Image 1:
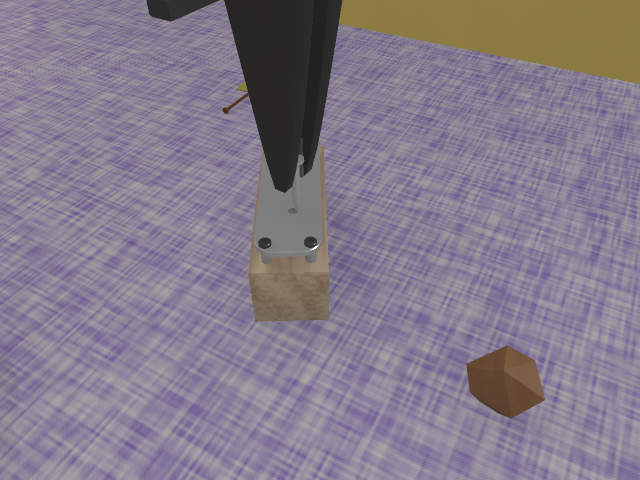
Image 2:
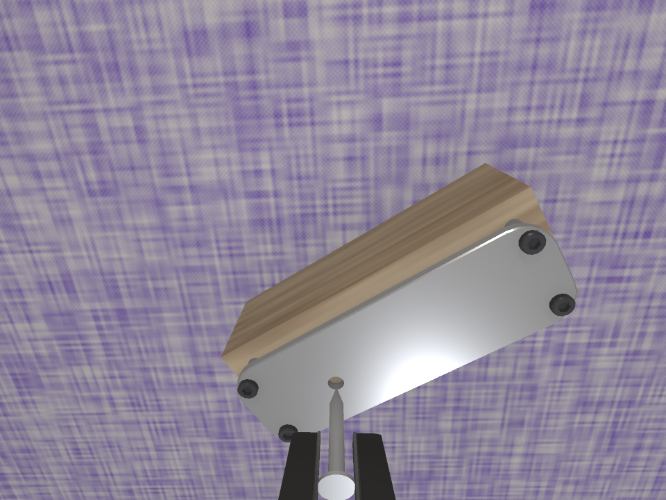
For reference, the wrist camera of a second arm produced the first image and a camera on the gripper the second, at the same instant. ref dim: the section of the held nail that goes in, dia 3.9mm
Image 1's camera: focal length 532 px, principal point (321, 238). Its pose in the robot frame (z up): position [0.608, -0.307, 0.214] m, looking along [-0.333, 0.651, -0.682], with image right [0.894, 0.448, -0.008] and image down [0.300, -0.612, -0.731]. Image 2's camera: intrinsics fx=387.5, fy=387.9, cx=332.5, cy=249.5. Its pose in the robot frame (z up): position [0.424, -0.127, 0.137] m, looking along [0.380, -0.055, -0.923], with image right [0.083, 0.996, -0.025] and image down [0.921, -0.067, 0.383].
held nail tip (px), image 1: (297, 212)
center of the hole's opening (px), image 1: (292, 211)
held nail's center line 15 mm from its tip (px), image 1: (295, 187)
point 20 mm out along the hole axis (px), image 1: (290, 178)
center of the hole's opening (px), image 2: (335, 383)
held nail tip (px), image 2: (336, 389)
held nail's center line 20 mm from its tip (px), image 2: (336, 446)
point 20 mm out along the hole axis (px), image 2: (334, 439)
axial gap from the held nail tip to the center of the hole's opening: 0.2 mm
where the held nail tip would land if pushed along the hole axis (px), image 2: (336, 389)
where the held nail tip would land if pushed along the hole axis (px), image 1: (297, 212)
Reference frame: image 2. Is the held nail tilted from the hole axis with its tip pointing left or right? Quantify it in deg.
left, 1.0°
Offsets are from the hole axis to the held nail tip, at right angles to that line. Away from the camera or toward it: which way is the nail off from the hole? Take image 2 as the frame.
away
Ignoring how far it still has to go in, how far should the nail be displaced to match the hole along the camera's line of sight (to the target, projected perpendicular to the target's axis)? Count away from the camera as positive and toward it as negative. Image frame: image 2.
-2.3 mm
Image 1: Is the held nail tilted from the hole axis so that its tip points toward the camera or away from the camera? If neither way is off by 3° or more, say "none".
none
